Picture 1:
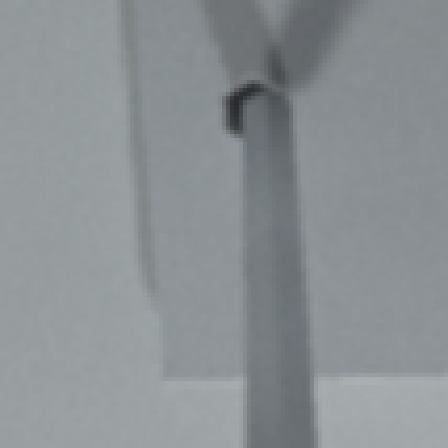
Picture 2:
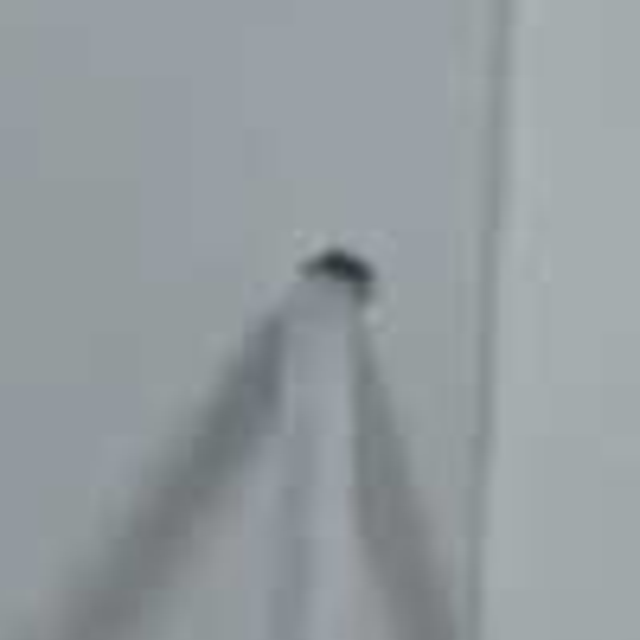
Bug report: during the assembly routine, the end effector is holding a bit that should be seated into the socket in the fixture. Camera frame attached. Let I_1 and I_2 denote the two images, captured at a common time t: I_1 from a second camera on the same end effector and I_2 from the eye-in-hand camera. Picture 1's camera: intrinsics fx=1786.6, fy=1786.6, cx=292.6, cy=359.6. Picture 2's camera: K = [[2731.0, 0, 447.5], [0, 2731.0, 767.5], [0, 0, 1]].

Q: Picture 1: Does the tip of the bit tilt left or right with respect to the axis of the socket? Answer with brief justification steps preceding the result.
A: Tip at [267, 114]
50 mm back along its center line: [280, 417]
If it were straight, that would be at [198, 305]
The difference has a component of 80.2 px right
At about 17.15 px/mm, that's 80.2 / 17.15 = 4.7 mm
Its tail end leans asin(4.7 / 50) = 5° that way, so its tip points left
Final answer: left
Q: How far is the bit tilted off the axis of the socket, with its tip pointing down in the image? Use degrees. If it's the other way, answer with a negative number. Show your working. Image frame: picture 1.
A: Tip at [267, 114]
50 mm back along its center line: [280, 417]
If it were straight, that would be at [198, 305]
The difference has a component of 114.5 px down in the image
At about 16.13 px/mm, that's 114.5 / 16.13 = 7.1 mm
Its tail end leans asin(7.1 / 50) = 8° that way, so its tip points up in the image
Final answer: -8
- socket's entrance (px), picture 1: [254, 110]
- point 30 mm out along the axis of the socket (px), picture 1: [216, 205]
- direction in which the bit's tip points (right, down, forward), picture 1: [-0.03, -0.48, 0.88]
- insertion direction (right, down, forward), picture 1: [0.07, -0.35, 0.94]
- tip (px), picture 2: [318, 302]
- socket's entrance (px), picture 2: [335, 289]
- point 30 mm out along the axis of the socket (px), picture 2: [380, 525]
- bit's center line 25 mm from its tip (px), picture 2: [315, 439]
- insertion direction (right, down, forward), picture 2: [-0.12, -0.59, 0.80]
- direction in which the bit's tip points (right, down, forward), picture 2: [-0.04, -0.46, 0.89]
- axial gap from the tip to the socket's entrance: 1.8 mm
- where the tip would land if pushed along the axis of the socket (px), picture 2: [316, 290]
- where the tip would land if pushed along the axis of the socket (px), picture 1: [269, 110]
